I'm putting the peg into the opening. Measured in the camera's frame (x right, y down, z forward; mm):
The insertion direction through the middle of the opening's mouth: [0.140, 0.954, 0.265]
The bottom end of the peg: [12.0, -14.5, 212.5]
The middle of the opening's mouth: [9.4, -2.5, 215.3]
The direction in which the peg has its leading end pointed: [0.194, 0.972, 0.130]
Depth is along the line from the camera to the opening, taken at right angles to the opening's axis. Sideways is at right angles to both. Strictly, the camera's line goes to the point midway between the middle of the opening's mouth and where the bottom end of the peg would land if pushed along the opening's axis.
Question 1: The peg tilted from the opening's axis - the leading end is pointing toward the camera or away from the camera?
Toward
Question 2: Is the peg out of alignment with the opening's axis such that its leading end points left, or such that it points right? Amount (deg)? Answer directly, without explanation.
3° right
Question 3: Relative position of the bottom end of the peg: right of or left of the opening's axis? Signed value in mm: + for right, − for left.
4.4
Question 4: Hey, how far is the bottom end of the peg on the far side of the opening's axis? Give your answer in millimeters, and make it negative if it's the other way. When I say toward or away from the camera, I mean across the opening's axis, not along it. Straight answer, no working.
0.6
